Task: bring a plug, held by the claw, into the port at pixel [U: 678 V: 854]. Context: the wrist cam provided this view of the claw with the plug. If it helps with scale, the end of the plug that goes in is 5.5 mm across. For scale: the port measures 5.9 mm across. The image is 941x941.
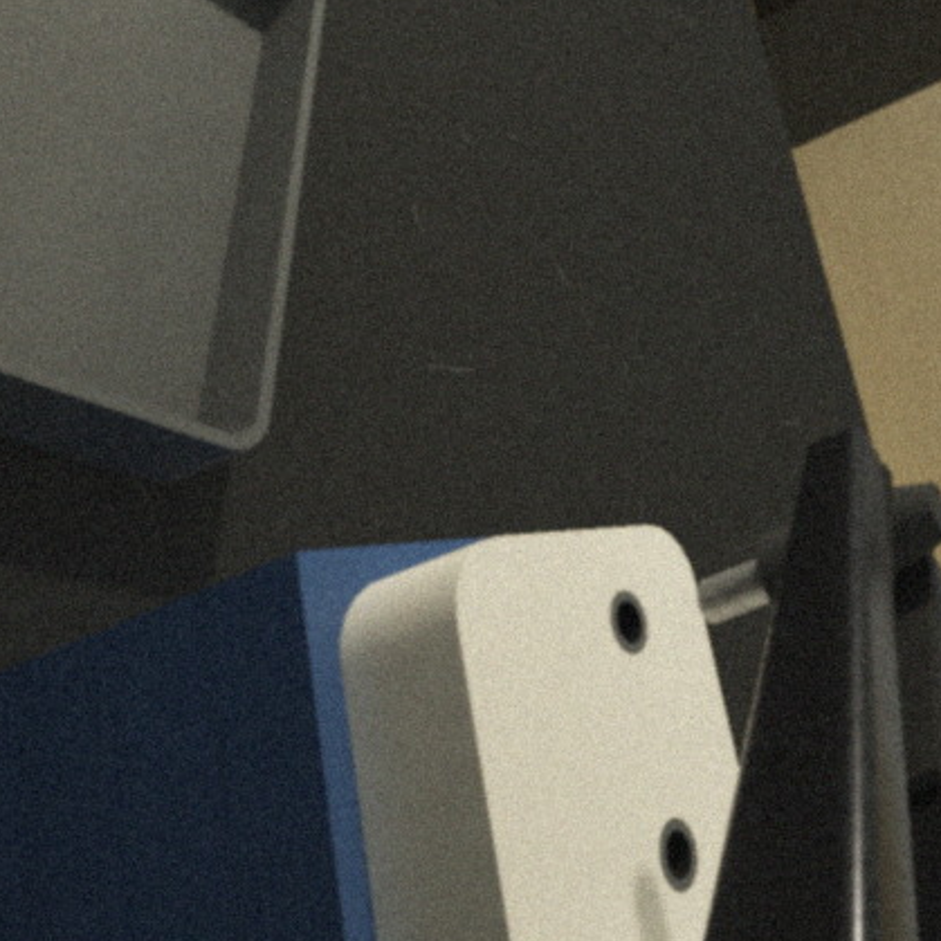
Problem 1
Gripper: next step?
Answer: Swing the plug's rear end 3° toward the bottom of the picture, pivoting on its tip. Shift the plug 28 mm toward the bottom of the picture and 10 mm away from the viewer. Then slide it straight in.
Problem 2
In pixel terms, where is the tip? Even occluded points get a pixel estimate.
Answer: (704, 604)
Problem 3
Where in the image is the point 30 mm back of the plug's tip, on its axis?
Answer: (911, 520)
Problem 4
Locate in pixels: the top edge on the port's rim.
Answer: (673, 829)
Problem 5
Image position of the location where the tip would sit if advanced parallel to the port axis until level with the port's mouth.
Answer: (589, 643)
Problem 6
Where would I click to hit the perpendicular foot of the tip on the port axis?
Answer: (796, 821)
